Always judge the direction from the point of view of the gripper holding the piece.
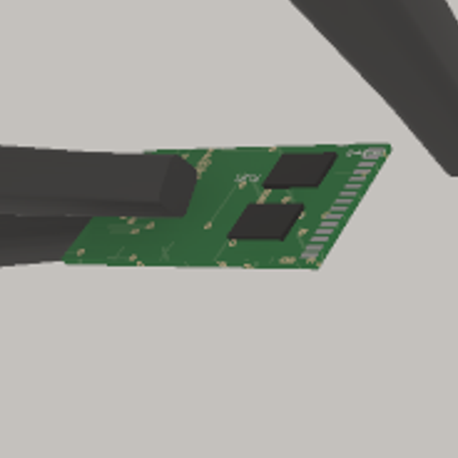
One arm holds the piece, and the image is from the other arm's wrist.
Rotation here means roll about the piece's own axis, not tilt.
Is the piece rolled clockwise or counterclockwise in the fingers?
Counterclockwise

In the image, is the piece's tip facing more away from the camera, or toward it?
Toward

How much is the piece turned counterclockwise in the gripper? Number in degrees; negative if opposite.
18
